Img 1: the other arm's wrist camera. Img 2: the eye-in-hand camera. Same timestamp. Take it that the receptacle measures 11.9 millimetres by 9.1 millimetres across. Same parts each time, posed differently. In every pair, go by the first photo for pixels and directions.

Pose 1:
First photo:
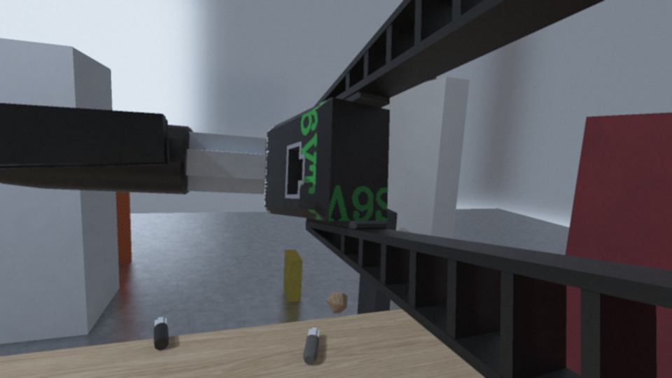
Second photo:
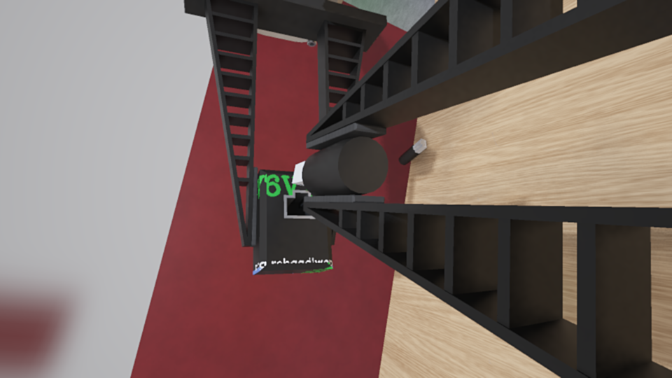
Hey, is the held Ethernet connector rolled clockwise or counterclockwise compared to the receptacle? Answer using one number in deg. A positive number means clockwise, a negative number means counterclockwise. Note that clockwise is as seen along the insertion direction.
9

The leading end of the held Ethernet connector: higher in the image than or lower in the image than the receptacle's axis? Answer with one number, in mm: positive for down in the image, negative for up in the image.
-0.7
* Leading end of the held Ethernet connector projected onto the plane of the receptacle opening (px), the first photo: (307, 169)

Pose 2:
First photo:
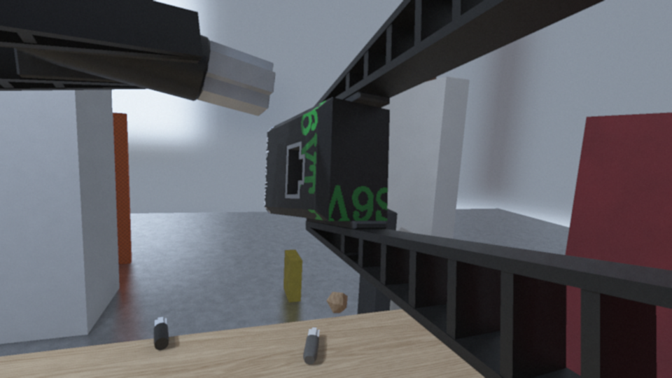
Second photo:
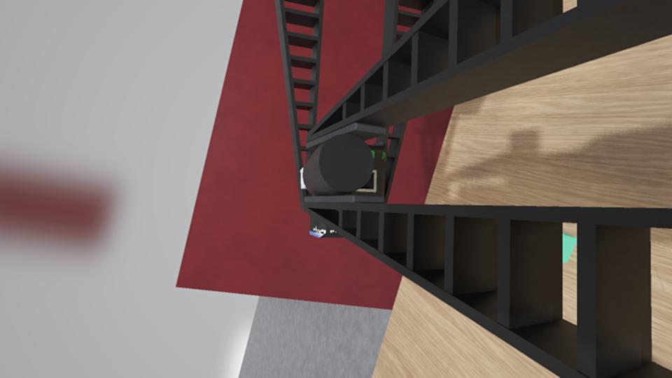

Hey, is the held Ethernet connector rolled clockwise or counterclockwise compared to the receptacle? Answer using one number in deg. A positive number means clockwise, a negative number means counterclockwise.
-4

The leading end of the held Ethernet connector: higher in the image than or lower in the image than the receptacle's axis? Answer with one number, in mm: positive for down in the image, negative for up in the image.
-18.7
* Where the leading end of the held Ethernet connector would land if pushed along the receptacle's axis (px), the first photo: (294, 96)

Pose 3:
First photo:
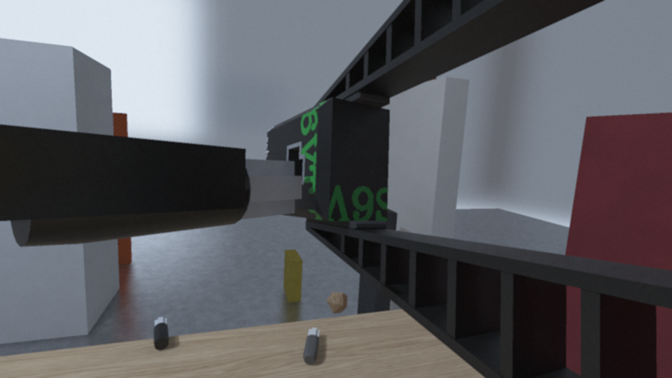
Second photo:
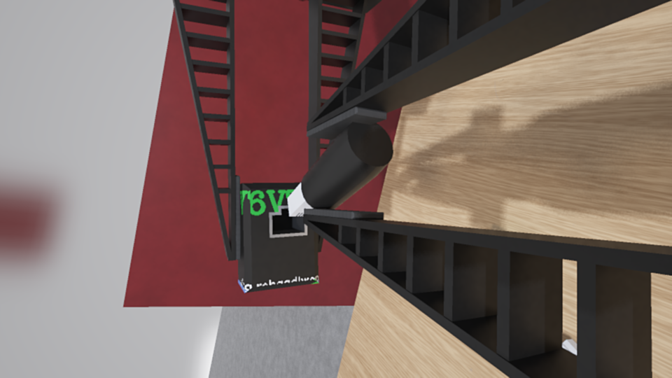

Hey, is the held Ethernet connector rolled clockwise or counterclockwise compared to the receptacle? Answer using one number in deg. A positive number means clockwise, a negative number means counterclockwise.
1

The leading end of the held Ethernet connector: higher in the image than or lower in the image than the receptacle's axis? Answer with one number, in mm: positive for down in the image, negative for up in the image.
4.0
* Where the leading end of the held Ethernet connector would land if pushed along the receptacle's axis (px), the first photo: (302, 188)

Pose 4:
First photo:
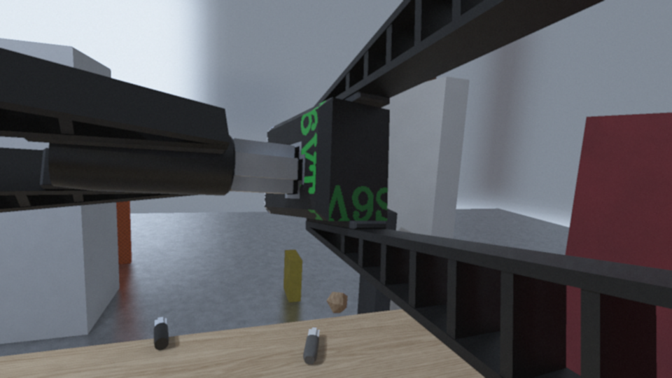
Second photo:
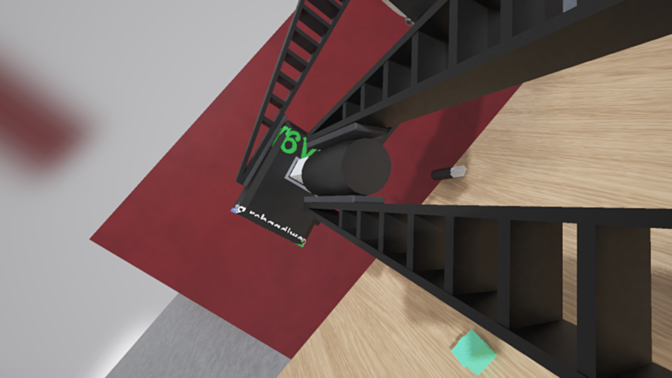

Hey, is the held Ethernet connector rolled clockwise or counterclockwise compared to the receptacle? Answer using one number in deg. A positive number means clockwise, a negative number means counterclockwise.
0

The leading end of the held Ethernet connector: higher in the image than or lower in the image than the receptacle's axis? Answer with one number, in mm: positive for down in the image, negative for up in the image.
0.0
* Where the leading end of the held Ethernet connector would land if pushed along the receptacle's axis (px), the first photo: (293, 170)

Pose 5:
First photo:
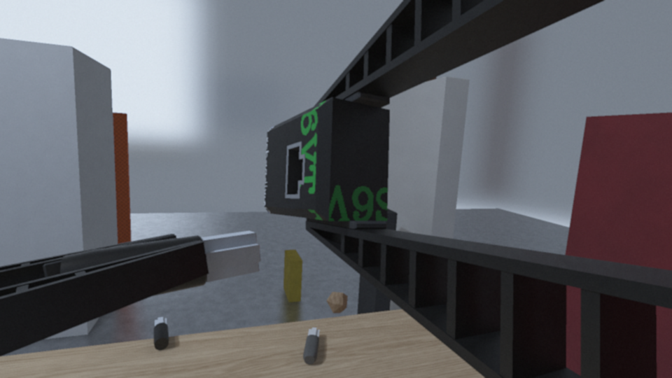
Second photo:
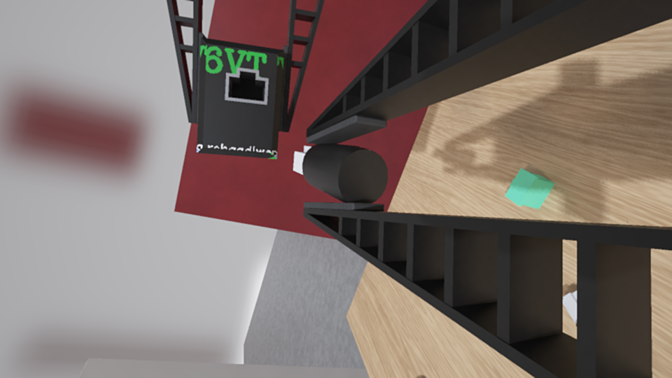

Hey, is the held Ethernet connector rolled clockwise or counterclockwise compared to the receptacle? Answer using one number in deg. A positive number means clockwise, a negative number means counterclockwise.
0

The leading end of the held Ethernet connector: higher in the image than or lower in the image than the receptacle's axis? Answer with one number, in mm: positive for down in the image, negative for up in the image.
22.0
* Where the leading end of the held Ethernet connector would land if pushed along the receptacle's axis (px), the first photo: (260, 250)
